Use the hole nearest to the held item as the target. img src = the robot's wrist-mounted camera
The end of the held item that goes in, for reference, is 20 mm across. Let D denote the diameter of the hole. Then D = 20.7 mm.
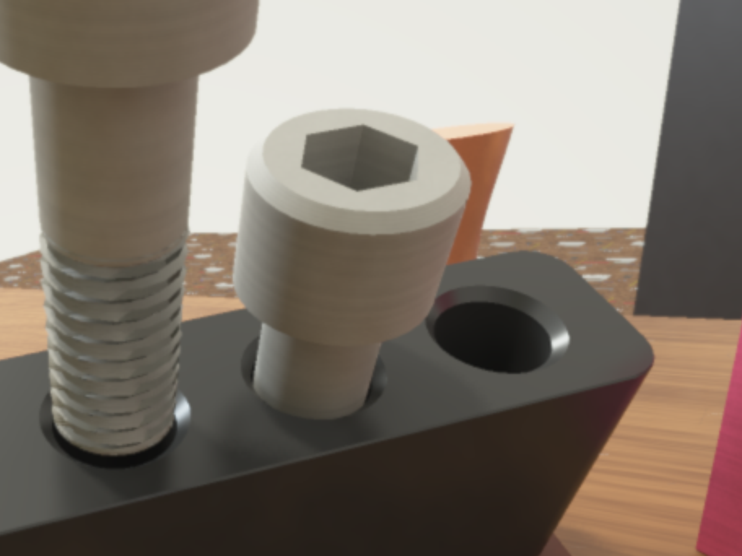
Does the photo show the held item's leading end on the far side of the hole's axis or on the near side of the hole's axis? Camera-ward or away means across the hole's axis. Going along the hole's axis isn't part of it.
near side

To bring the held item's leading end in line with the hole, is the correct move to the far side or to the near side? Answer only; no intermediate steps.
far side

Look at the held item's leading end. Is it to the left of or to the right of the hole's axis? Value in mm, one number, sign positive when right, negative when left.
-0.1

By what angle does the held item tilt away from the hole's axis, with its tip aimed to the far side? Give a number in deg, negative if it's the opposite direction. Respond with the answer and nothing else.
0
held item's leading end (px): (113, 414)
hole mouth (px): (114, 414)
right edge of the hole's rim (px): (178, 414)
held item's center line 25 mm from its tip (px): (113, 275)
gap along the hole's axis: 2.8 mm
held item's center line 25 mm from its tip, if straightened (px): (113, 275)
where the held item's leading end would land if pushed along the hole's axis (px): (113, 427)
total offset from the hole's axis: 3.1 mm
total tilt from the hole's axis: 0 degrees
